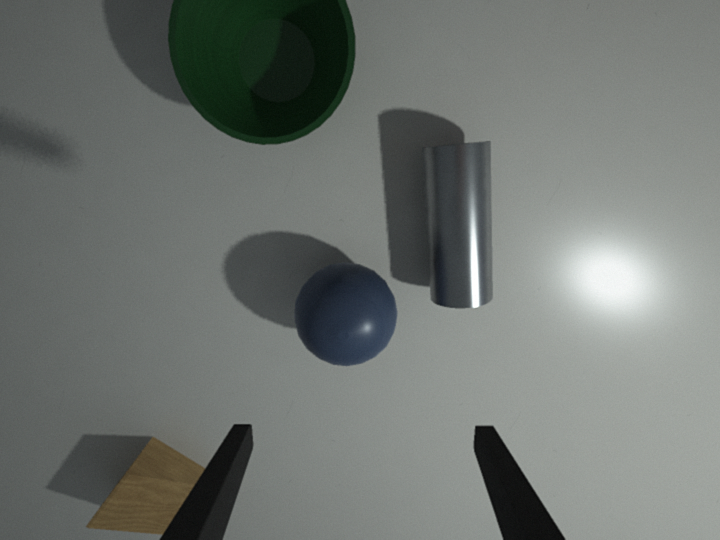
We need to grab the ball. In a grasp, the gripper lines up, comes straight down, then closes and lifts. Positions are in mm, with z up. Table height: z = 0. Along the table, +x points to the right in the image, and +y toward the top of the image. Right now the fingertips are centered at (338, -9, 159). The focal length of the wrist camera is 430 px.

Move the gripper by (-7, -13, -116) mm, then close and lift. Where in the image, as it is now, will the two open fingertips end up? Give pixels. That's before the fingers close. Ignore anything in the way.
(293, 320) and (409, 320)

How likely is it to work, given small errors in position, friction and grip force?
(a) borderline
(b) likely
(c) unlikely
a

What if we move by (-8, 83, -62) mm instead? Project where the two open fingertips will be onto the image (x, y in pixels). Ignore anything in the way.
(255, 143) and (427, 143)

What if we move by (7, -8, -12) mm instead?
(286, 431) and (486, 432)

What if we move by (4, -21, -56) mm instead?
(297, 392) and (448, 393)

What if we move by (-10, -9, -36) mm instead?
(252, 394) and (422, 394)
